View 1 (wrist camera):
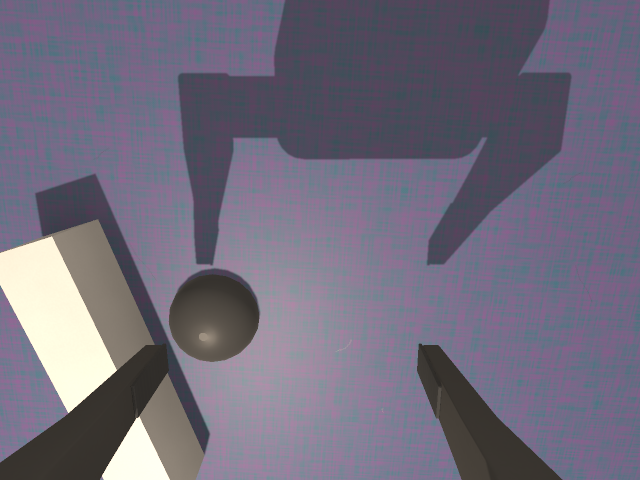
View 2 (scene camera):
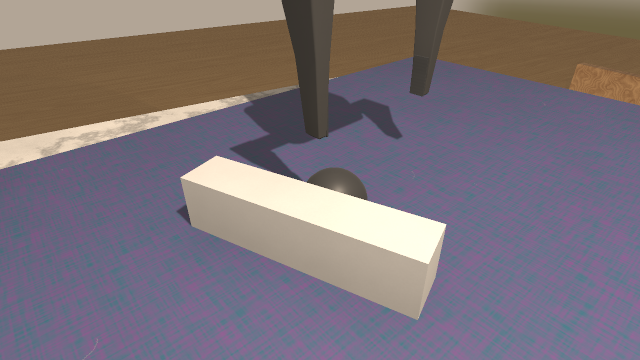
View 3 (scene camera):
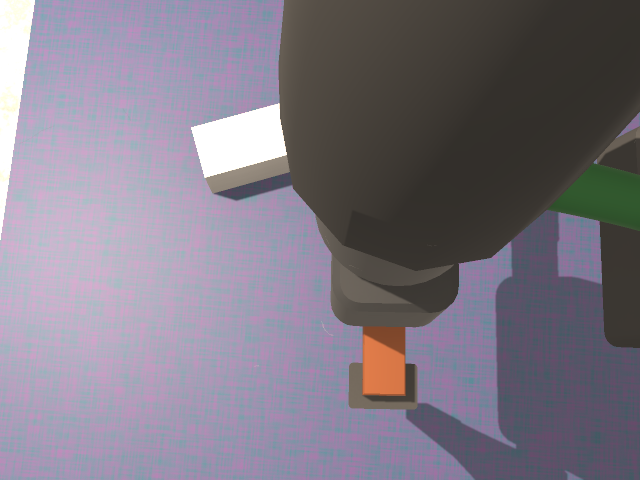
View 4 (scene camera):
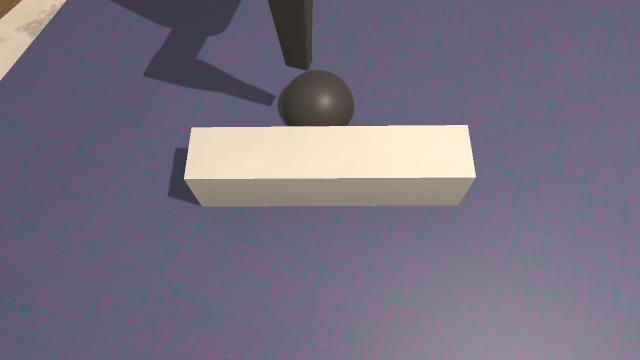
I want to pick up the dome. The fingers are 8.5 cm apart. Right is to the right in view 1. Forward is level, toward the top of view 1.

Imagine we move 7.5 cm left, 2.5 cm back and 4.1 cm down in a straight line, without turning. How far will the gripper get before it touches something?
About 2.8 cm
